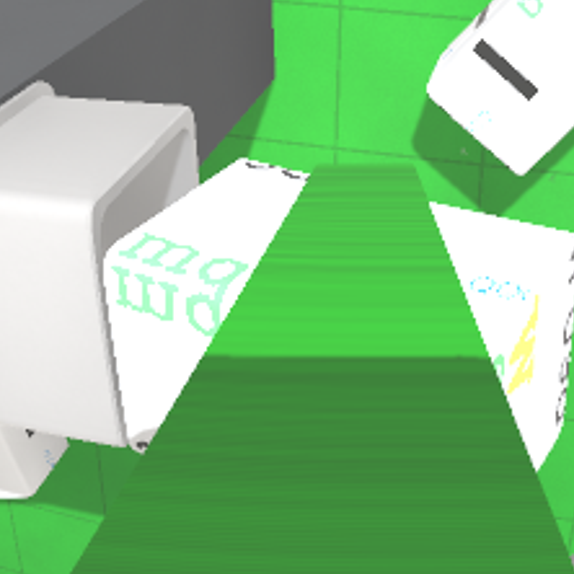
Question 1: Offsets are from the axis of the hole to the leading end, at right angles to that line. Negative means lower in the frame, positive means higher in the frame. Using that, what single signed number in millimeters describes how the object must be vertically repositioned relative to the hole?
+3.6 mm
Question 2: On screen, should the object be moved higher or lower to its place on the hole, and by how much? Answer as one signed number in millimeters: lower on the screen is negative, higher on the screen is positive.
+3.6 mm
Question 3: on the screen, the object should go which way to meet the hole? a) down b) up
b
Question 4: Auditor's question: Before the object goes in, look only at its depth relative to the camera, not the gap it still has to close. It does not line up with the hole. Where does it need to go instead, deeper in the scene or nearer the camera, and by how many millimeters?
Deeper in the scene, 6.0 mm
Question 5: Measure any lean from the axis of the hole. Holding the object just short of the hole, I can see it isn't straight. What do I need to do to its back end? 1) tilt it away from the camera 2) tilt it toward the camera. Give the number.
1
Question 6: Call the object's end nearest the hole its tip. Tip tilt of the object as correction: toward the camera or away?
As correction, the tip should be tilted 13° toward the camera.
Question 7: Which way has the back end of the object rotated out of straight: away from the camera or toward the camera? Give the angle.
Toward the camera, 13°
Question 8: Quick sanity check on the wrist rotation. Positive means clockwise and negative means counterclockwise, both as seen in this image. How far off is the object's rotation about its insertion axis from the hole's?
-2°
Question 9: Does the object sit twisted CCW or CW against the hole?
It sits twisted 2° CCW.
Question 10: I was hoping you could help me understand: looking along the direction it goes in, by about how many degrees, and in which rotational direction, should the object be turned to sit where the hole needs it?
2° clockwise
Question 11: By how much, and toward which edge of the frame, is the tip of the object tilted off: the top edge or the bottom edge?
10° toward the top edge
